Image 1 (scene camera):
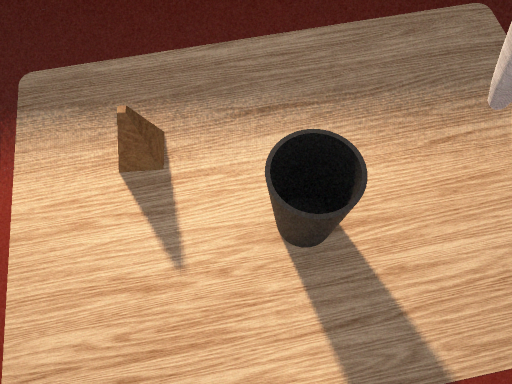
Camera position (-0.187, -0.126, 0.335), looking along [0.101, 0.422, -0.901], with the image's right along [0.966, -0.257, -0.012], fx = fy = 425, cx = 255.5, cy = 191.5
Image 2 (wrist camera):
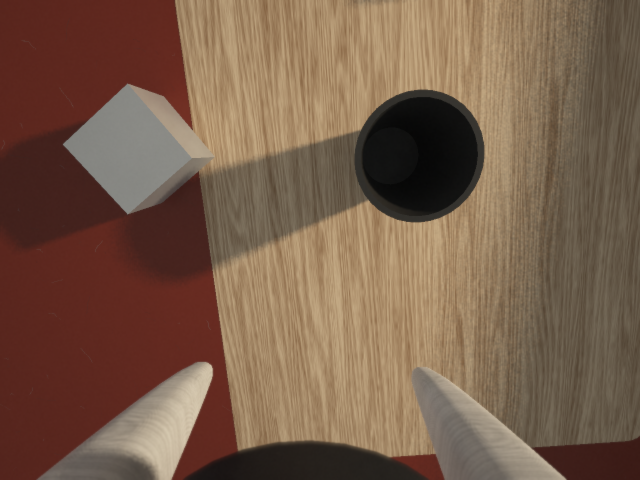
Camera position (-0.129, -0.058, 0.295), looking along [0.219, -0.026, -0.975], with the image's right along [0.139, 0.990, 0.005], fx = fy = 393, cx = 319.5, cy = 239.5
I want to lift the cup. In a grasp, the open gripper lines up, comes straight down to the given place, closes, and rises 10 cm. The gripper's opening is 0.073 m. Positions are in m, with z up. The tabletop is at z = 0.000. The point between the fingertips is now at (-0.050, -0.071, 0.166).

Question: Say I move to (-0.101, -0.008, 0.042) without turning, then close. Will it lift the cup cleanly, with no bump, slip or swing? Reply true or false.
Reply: true

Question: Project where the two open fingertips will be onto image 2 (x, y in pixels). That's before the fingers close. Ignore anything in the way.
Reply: (344, 182) and (458, 185)

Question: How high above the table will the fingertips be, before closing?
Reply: 0.042 m
